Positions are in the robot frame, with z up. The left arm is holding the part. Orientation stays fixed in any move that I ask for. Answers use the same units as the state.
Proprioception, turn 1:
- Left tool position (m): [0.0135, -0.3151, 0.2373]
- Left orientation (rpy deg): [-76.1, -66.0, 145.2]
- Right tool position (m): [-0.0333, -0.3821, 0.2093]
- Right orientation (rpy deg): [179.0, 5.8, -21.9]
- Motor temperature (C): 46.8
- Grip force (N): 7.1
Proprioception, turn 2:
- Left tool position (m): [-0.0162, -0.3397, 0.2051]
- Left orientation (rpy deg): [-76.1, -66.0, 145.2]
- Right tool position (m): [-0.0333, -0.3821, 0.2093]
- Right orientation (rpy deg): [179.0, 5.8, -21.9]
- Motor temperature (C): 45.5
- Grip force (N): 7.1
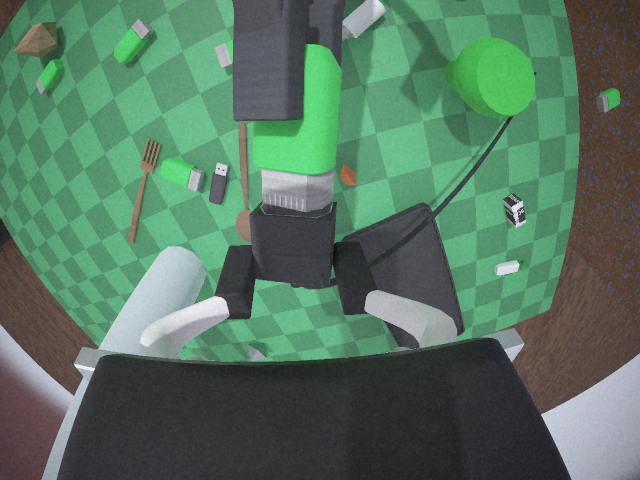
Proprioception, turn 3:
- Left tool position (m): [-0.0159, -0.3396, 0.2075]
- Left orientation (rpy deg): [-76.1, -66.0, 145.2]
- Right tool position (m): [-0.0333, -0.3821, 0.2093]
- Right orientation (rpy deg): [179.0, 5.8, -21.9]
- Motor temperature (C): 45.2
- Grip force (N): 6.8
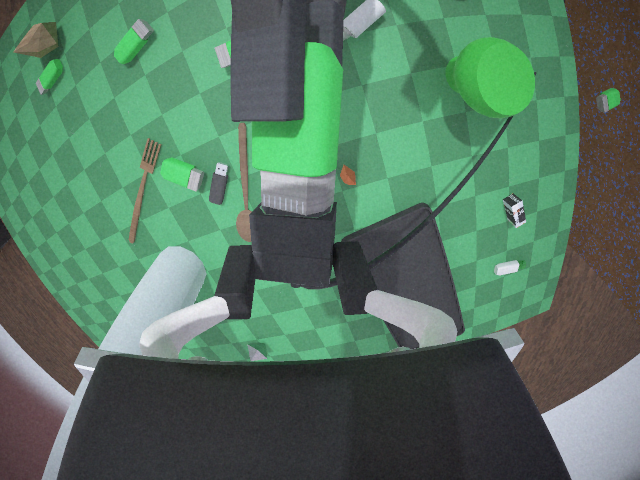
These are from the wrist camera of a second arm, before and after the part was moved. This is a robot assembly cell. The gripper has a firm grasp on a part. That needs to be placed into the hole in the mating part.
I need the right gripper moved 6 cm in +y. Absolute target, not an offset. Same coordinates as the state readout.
[-0.0333, -0.3221, 0.2093]
